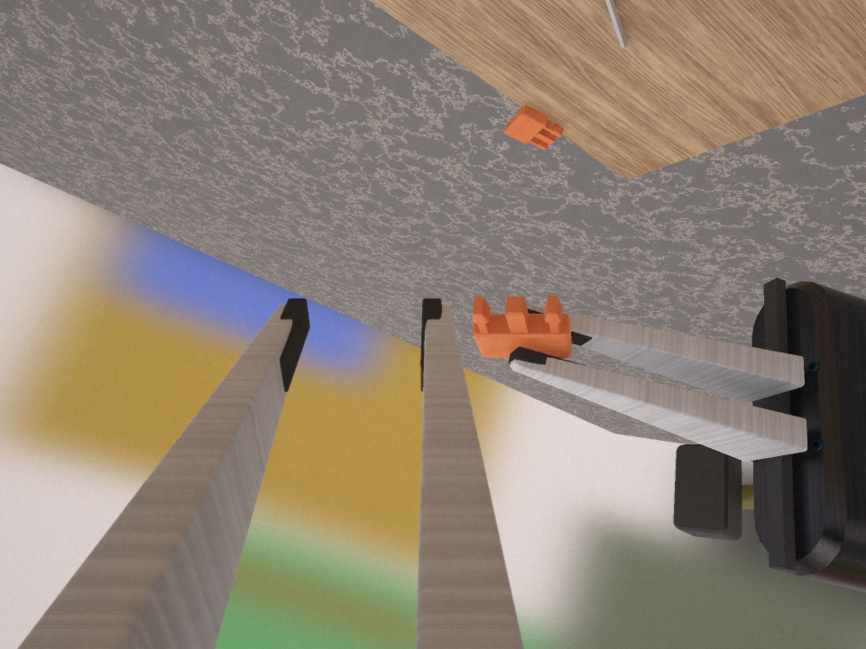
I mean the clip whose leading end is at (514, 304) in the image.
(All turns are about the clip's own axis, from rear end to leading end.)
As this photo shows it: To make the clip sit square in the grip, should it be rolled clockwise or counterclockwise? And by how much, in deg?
5° clockwise
